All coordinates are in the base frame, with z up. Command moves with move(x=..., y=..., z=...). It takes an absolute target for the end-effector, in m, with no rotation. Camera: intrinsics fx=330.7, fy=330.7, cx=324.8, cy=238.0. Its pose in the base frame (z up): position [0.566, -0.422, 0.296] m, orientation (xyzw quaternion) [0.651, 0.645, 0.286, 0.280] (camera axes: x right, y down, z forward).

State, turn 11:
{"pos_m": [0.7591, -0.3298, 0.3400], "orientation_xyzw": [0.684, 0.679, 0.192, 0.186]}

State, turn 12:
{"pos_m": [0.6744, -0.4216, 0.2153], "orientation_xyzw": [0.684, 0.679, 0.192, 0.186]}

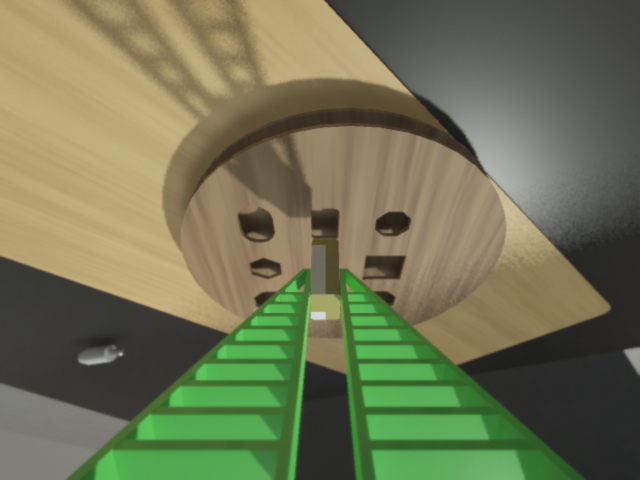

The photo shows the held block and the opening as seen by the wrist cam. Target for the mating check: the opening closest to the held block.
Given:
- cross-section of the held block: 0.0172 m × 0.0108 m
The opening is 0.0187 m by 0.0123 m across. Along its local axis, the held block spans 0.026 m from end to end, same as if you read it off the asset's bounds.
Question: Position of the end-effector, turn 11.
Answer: [0.7591, -0.3298, 0.3400]
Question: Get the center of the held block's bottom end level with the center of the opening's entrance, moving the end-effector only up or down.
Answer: move(x=0.6744, y=-0.4216, z=0.1985)
